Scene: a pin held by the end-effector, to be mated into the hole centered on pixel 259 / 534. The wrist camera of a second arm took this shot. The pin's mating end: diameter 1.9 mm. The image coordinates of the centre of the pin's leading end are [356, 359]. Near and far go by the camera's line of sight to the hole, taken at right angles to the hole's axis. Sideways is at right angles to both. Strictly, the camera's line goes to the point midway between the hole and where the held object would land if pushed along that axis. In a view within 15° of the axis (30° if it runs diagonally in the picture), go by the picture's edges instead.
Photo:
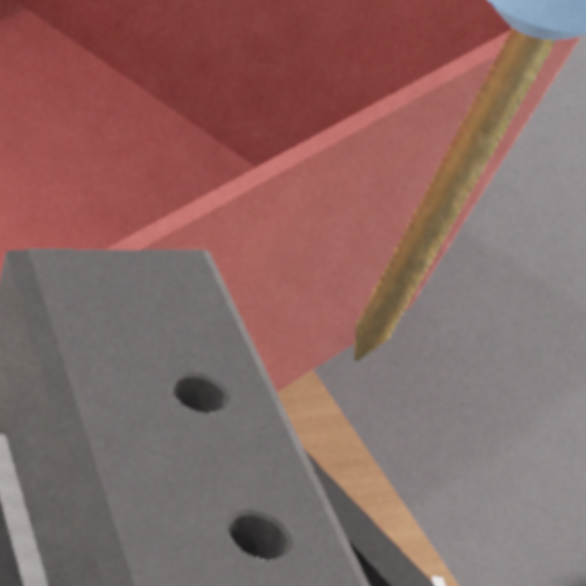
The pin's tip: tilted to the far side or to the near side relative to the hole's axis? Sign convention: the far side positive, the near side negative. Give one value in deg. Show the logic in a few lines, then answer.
If it were straight, the pin would be seen about 51° from end-on
It's seen about 43° from end-on
Its rear end leans 51 - 43 = 8° to the near side, so its tip points to the far side
=> 8
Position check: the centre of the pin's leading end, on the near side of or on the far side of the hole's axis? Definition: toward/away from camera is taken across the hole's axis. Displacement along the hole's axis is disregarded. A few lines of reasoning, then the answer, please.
Tip at [356, 359], hole at [259, 534]
Gap along the axis ≈ 12.0 mm
Pushed straight in, it lands at [295, 480]
Its miss has a component of 64.5 px to the far side
Scale that way ≈ 10.47 px/mm
Offset = 64.5 / 10.47 = 6.2 mm
=> far side
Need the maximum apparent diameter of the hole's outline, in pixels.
62
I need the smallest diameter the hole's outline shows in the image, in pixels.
40
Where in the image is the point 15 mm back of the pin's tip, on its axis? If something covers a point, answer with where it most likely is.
[448, 191]
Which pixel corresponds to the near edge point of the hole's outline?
[250, 552]
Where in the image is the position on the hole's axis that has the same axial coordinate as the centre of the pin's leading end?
[319, 414]
